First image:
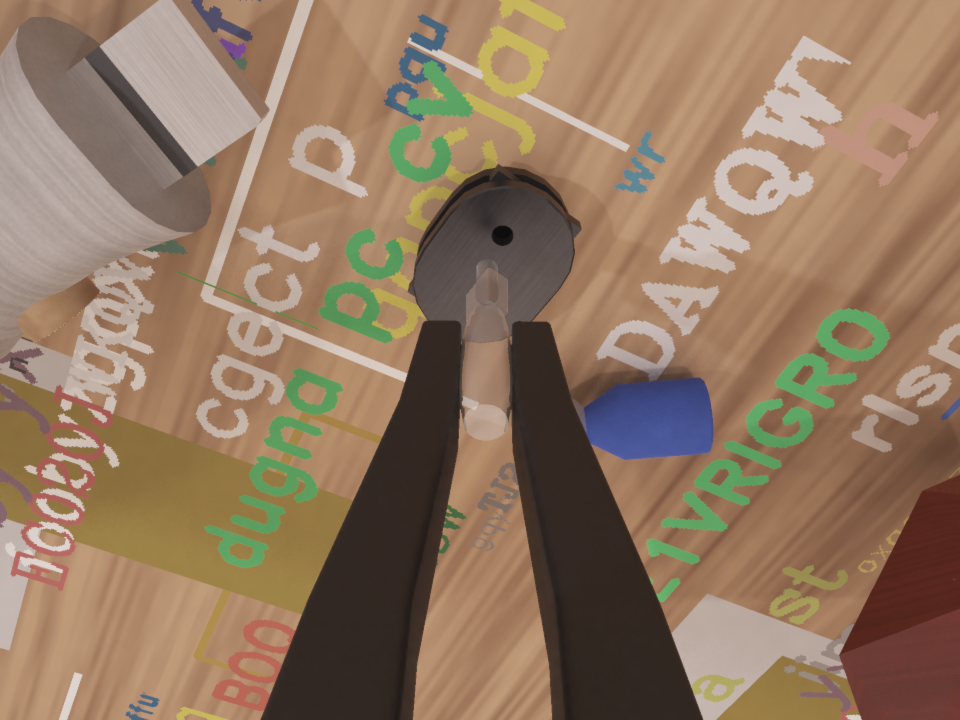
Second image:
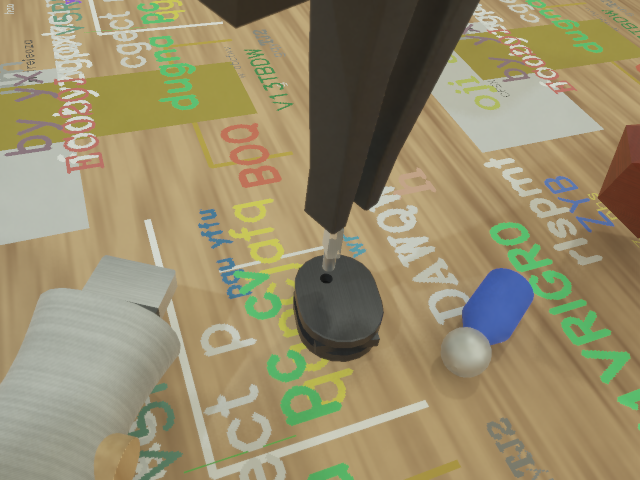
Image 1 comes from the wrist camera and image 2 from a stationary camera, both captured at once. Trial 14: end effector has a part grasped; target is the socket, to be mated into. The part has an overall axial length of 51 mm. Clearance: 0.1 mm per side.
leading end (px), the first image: (487, 268)
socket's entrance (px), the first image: (502, 235)
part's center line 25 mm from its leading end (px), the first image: (486, 332)
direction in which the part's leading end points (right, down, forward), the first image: [0.01, -0.52, 0.85]
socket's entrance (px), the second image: (326, 278)
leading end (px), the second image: (328, 266)
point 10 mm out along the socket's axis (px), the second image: (329, 259)
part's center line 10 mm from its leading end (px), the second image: (331, 246)
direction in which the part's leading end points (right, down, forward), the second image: [-0.09, 0.68, 0.73]
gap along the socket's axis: 10.8 mm
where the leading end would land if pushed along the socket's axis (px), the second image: (325, 287)
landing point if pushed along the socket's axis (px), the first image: (487, 246)

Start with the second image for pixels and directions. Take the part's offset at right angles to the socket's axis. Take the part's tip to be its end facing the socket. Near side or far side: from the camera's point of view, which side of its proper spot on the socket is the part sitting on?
Near side

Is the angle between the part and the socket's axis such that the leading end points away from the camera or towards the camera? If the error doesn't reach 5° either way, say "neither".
neither
